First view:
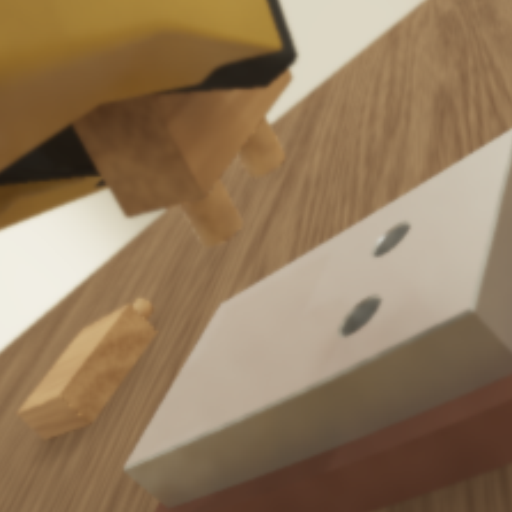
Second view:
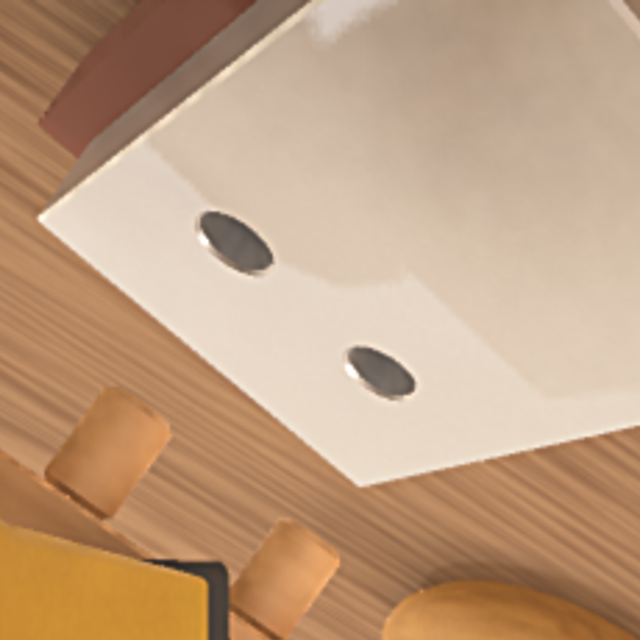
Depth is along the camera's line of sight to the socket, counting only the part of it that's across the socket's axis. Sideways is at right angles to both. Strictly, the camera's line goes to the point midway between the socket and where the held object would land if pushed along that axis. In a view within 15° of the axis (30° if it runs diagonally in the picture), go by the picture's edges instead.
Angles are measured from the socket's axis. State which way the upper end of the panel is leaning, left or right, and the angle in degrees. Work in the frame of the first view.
Right, 14 degrees

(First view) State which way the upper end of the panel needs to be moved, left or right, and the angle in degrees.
Left, 14 degrees

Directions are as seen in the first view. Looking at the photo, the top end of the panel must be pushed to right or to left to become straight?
left

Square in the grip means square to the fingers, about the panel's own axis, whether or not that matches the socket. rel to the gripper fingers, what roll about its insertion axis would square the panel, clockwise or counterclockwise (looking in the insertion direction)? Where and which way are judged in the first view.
clockwise

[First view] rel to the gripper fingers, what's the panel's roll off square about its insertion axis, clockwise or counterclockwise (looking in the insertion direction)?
counterclockwise

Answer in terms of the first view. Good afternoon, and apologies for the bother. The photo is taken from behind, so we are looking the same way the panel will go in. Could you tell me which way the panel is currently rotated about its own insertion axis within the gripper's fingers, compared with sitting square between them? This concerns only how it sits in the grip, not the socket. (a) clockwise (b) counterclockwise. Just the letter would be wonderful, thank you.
b

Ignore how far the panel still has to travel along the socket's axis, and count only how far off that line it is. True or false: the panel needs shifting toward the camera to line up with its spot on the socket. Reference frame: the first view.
True

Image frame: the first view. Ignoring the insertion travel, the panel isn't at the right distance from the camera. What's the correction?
Bring it closer to the camera.

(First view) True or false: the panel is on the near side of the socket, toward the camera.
False

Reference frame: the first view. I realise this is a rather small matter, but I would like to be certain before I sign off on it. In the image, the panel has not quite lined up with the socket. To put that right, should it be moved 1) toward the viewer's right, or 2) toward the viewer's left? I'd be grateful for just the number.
1

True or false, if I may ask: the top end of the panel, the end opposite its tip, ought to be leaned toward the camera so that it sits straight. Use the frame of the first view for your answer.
False

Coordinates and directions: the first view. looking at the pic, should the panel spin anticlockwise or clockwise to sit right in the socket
clockwise
